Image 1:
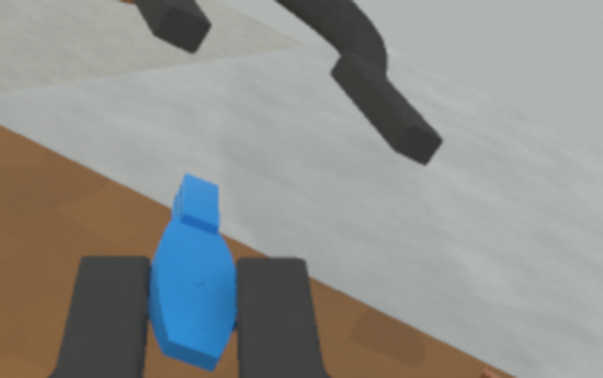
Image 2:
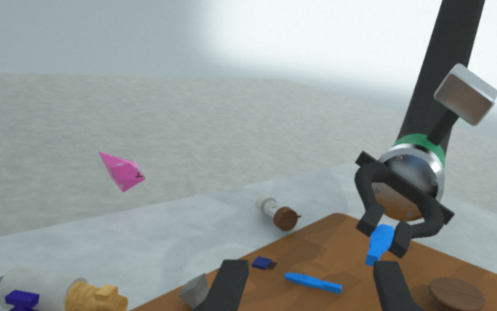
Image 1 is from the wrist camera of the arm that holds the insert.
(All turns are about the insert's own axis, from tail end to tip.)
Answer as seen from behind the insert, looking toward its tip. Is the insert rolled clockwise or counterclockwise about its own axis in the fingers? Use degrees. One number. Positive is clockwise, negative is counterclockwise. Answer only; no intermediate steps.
21.6
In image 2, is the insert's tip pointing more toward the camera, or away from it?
toward
